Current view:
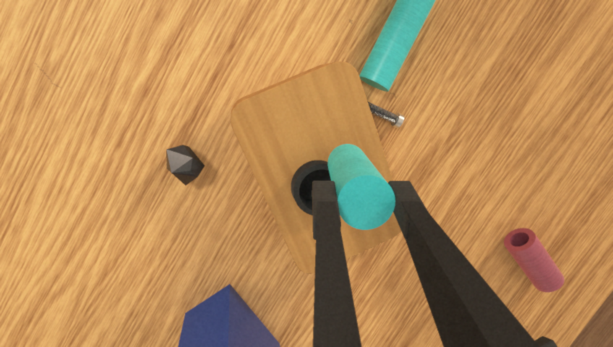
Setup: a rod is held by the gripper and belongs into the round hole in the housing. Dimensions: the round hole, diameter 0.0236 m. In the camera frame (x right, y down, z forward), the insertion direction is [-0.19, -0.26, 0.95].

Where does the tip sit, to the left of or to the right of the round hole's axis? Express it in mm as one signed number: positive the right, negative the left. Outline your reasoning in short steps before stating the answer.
Tip at x=346, y=162, round hole at x=320, y=190
Gap along the axis ≈ 3.6 mm
Pushed straight in, it lands at x=344, y=161
Its miss has a component of 23.8 px to the right
Scale that way ≈ 1.81 px/mm
Offset = 23.8 / 1.81 = 13.1 mm
Answer: 13.1
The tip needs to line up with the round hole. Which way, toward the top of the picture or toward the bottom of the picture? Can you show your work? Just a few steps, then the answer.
Tip at x=346, y=162, round hole at x=320, y=190
Gap along the axis ≈ 3.6 mm
Pushed straight in, it lands at x=344, y=161
Its miss has a component of 27.9 px toward the top of the picture
Scale that way ≈ 1.8 px/mm
Offset = 27.9 / 1.8 = 15.5 mm
Answer: down
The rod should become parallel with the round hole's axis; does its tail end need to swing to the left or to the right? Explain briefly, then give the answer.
Tip at x=346, y=162
50 mm back along its center line: x=360, y=191
If it were straight, that would be at x=385, y=191
The difference has a component of 23.7 px to the left
At about 2.43 px/mm, that's 23.7 / 2.43 = 9.8 mm
Its tail end leans asin(9.8 / 50) = 11° that way, so its tip points to the right
Answer: right
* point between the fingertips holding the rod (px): x=360, y=188
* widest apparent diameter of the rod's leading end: 39 px
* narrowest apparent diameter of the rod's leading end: 37 px
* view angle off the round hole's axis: 22°
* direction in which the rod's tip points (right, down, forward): [0.00, -0.26, 0.97]
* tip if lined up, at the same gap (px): x=322, y=192
